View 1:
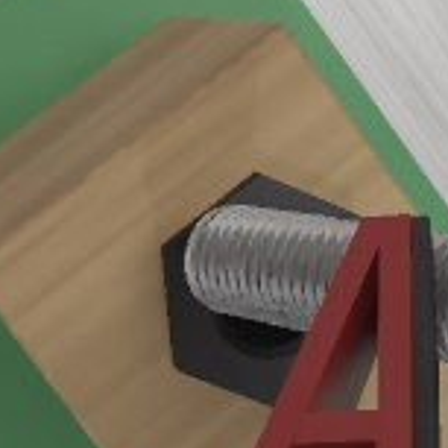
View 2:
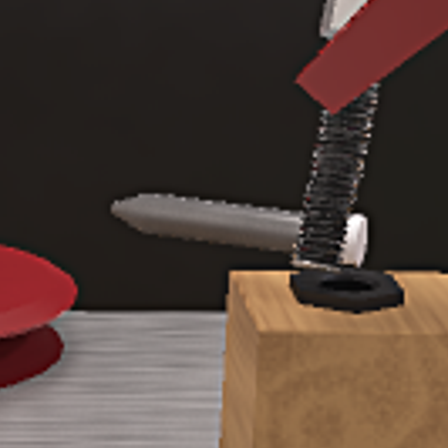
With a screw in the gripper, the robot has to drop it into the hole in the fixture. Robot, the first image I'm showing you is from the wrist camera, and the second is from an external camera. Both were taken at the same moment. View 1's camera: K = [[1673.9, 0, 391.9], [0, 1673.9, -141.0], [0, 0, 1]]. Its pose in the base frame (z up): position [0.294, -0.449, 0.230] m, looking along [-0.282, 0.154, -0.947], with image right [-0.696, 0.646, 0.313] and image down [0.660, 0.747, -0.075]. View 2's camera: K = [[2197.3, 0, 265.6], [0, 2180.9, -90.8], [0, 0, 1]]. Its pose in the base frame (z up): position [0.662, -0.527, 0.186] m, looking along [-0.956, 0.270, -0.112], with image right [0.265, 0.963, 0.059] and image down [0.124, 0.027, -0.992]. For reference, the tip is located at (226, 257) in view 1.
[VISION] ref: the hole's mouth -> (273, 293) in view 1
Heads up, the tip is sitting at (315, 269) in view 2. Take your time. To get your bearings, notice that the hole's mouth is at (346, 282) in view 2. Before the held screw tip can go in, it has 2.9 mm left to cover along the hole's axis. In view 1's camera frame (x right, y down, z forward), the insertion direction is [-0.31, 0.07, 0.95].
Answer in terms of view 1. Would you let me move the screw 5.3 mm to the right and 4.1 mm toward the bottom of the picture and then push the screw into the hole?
No. Tilt the screw's tail end 22° to the left, pivoting on its tip. Then make that move, and slide it straight in.
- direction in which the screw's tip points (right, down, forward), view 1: [-0.64, 0.08, 0.76]
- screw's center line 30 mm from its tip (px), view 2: (348, 112)
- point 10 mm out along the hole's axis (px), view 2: (350, 230)
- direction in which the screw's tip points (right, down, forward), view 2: [-0.21, 0.95, -0.23]
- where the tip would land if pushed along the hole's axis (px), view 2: (314, 284)
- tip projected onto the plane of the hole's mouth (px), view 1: (219, 252)
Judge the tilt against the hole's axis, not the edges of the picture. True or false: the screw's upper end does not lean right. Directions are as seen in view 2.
false
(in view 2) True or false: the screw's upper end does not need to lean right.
true
